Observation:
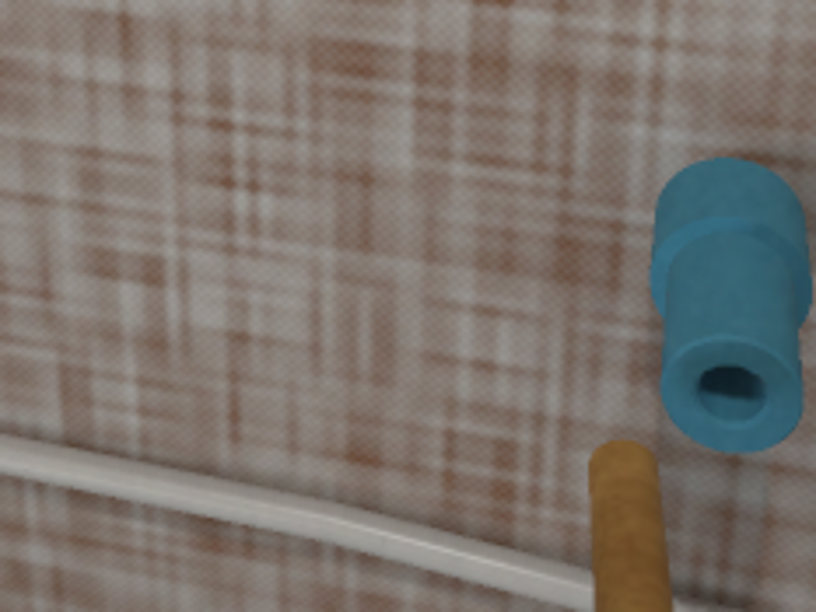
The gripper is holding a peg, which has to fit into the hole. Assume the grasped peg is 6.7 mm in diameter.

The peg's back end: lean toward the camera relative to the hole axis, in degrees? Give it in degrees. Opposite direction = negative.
-2
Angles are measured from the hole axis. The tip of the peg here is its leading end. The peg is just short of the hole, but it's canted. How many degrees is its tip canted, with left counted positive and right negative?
+8°
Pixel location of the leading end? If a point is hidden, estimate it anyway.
(623,467)
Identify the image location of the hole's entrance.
(731,397)
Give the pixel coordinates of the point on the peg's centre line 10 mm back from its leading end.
(630,560)
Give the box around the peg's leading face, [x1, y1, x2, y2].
[588, 439, 658, 495]
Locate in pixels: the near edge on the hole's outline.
(733,369)
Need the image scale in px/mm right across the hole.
10.0
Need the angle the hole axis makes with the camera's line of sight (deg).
41°
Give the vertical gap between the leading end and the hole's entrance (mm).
10.5 mm
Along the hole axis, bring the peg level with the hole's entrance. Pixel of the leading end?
(630,388)
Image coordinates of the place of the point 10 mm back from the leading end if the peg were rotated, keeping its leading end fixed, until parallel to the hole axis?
(614,556)
